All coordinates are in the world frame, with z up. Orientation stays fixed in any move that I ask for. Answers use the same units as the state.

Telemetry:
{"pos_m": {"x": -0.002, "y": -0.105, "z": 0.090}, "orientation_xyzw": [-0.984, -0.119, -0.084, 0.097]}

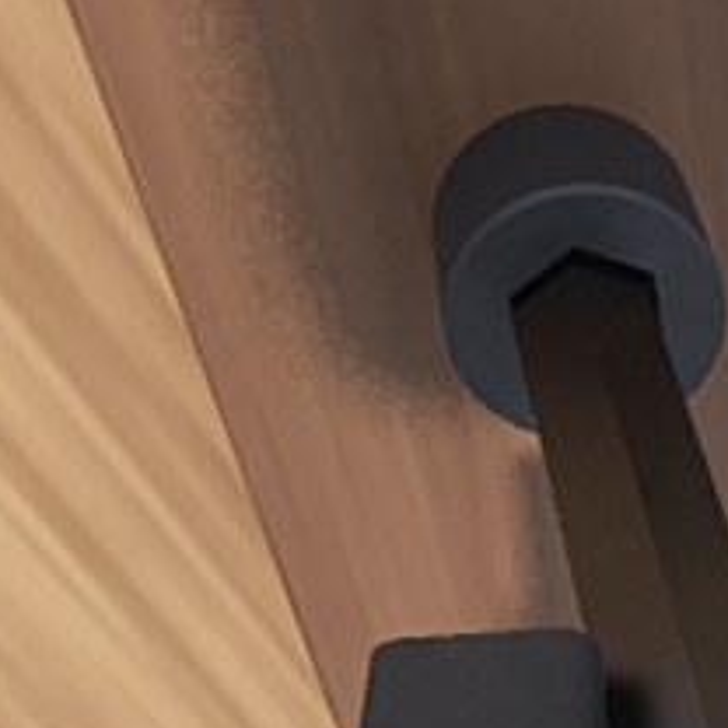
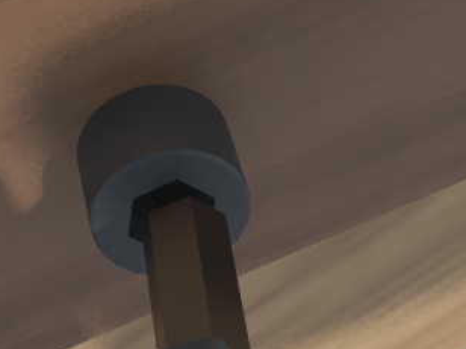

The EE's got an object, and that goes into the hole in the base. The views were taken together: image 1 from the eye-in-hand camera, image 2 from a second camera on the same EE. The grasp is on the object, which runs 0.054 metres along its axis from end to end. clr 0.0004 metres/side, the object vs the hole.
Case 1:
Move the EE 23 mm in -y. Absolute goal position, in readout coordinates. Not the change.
{"x": -0.002, "y": -0.128, "z": 0.090}
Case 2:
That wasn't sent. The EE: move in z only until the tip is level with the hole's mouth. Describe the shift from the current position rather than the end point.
{"x": 0.000, "y": 0.000, "z": -0.002}
